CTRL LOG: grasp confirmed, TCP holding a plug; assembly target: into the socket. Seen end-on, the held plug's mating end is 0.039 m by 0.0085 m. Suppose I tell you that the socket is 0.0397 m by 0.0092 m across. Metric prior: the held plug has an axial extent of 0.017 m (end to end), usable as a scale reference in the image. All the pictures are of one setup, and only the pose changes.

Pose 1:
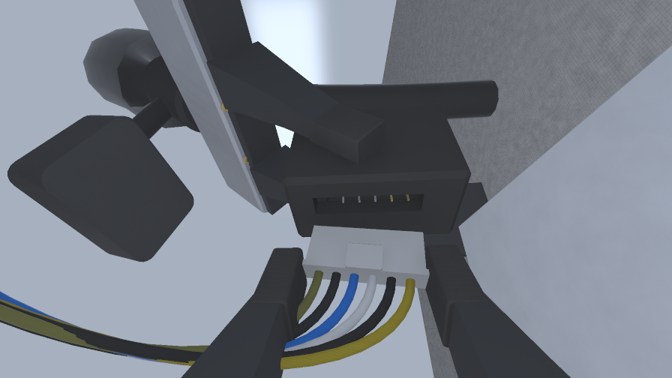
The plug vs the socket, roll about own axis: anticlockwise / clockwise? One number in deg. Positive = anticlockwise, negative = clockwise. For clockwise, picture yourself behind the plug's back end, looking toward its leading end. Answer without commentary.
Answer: 0
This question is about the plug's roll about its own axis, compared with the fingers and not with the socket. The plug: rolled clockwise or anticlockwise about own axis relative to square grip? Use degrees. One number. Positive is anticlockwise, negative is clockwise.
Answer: 0
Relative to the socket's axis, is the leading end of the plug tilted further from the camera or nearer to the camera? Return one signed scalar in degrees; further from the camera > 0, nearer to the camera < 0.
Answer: 1
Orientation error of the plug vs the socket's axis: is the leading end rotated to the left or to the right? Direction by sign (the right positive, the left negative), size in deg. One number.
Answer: 6

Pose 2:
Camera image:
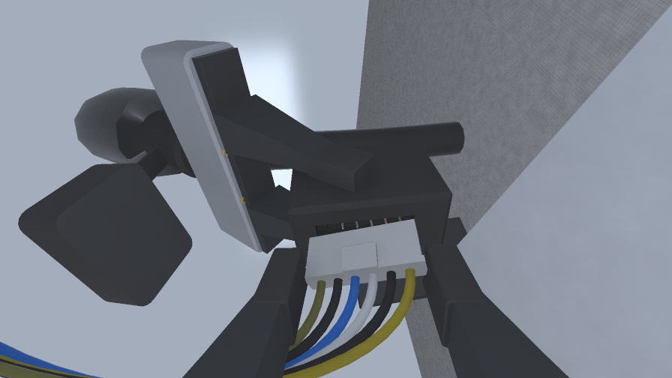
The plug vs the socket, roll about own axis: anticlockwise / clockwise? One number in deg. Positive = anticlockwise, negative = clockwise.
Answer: 14
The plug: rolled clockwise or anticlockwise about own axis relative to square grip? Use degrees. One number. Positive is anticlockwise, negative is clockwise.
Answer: 14
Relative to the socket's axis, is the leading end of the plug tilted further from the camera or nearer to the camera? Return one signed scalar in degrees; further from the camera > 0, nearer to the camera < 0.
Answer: -8
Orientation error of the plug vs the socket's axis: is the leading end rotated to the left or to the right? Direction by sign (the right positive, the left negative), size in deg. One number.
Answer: 7

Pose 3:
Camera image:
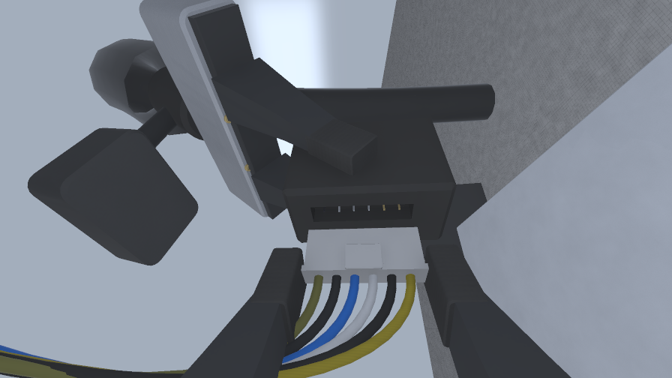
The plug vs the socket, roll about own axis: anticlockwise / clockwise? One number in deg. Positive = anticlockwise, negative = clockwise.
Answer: 0
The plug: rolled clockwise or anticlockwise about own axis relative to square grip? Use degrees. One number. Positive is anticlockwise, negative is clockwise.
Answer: 0
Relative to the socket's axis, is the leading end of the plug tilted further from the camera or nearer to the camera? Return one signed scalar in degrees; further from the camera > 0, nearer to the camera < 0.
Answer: 0
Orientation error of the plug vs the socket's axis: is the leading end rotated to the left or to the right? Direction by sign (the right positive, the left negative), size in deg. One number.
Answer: 0

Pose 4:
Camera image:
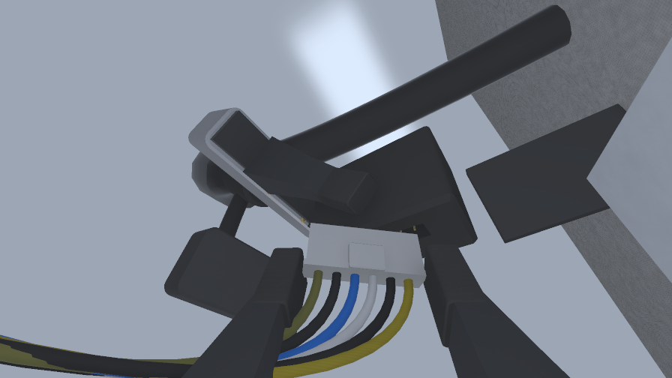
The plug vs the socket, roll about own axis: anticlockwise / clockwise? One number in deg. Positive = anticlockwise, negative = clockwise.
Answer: -42
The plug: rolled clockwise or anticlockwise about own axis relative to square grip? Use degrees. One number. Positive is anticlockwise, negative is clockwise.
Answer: -13
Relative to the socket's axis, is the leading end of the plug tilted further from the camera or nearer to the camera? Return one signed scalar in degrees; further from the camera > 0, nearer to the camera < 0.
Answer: 0
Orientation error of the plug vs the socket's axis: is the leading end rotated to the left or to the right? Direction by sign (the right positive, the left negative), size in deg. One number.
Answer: 0

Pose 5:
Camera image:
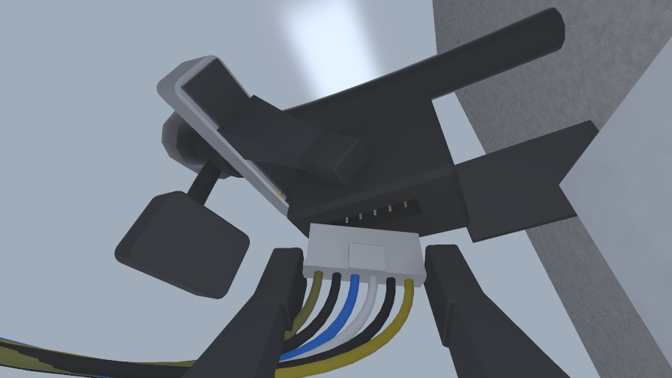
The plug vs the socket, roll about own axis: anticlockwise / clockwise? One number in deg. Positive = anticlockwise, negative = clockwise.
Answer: -33
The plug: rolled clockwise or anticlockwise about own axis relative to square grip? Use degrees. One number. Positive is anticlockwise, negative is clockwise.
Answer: -11
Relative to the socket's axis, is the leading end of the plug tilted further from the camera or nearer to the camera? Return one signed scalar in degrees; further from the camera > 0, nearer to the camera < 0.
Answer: 0
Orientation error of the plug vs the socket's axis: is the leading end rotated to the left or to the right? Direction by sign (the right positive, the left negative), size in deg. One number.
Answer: 0

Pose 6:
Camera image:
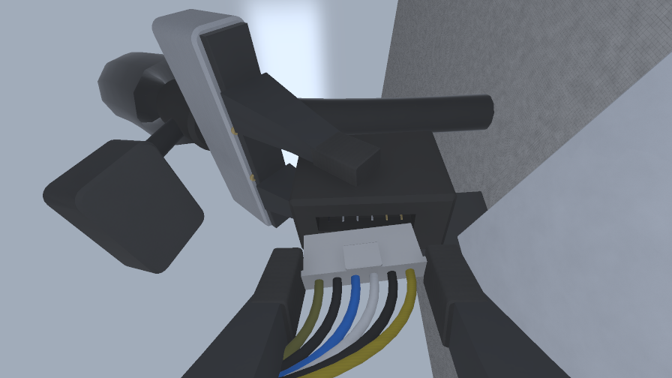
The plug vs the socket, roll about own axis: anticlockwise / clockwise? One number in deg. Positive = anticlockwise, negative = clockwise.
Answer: 0
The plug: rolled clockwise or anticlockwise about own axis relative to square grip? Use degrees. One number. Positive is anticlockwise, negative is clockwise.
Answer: 0
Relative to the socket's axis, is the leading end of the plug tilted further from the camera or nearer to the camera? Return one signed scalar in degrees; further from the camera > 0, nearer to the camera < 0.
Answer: 1
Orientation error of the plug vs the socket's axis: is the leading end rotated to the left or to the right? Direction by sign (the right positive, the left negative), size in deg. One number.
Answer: -7

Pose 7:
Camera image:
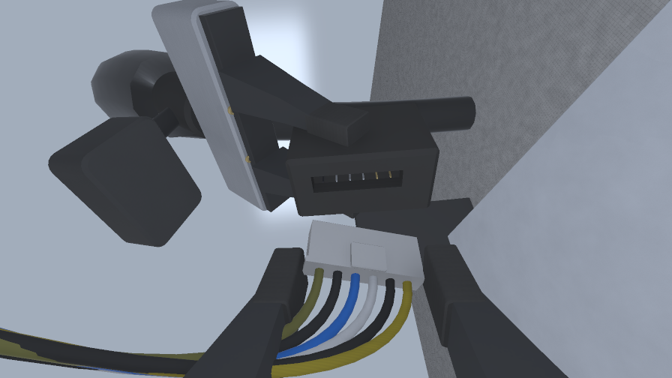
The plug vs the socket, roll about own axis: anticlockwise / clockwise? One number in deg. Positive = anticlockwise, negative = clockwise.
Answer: -18
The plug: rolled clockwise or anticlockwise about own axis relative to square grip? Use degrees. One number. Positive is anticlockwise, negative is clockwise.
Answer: -18
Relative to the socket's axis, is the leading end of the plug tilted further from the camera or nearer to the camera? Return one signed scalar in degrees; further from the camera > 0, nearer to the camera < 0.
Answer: -4
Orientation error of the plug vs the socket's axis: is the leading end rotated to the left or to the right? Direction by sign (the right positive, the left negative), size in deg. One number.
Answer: 3

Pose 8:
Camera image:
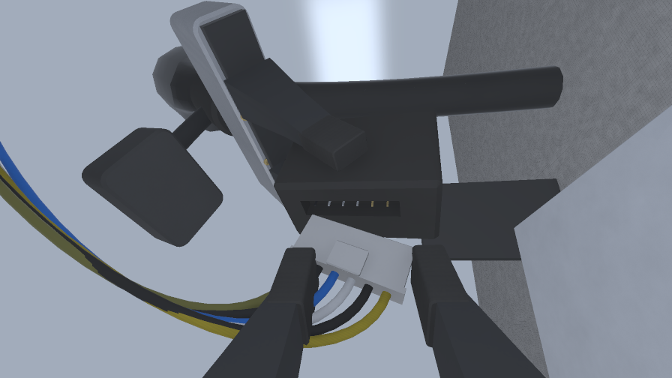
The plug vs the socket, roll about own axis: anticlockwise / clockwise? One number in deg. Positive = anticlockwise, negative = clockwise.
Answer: -8
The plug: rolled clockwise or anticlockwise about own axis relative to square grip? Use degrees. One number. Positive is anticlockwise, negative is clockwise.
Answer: 0
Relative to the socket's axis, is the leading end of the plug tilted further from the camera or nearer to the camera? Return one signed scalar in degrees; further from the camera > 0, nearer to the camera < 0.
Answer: -4
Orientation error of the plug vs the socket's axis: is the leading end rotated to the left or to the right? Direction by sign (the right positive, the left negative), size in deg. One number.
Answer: 13
